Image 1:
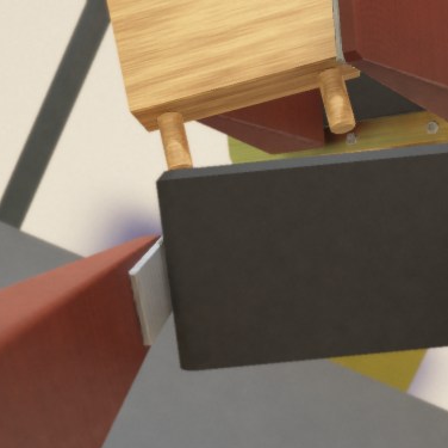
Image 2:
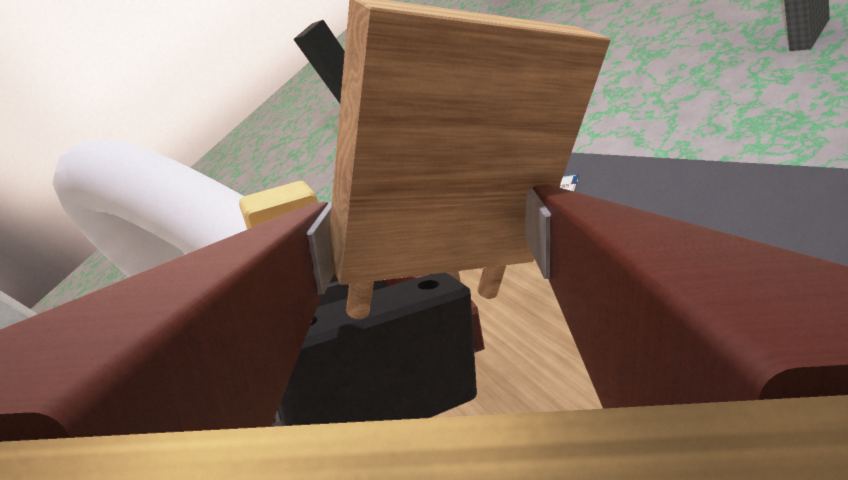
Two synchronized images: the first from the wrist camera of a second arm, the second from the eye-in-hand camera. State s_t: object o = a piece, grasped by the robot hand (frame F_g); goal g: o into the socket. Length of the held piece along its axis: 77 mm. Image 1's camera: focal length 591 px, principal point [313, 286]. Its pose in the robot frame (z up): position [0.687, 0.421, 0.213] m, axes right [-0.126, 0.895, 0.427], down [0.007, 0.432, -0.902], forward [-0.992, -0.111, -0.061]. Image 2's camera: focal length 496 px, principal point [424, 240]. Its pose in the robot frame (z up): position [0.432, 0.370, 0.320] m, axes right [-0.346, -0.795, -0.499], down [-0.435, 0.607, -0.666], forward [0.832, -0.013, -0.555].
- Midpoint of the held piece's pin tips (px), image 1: [262, 150]
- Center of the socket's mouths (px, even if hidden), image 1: [308, 158]
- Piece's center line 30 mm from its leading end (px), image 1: [235, 40]
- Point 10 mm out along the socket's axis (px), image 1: [303, 111]
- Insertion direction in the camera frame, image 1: [0.09, 0.98, 0.15]
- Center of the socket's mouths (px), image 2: [370, 302]
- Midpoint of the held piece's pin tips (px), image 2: [426, 302]
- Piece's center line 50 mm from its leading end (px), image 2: [462, 139]
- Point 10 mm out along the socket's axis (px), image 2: [366, 273]
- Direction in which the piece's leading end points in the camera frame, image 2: [-0.17, 0.84, 0.51]
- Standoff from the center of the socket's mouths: 4 mm
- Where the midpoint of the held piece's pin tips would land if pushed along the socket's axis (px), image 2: [427, 315]
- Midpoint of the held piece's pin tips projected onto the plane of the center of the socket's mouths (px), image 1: [263, 167]
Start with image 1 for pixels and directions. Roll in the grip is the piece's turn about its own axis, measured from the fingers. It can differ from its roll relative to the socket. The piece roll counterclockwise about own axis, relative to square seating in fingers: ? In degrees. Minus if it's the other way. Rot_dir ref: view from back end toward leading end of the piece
24
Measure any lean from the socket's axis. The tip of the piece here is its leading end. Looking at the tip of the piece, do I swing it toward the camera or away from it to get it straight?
Away
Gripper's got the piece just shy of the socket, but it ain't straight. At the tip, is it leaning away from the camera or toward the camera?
Toward
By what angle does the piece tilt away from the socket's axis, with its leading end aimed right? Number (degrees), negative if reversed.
8
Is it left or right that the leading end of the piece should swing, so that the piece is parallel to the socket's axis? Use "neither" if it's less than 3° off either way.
Left
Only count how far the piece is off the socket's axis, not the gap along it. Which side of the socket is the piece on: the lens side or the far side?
the far side
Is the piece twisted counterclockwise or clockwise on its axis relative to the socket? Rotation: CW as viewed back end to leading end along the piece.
Clockwise
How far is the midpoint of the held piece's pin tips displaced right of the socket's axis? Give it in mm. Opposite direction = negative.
-10
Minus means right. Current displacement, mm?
10 mm
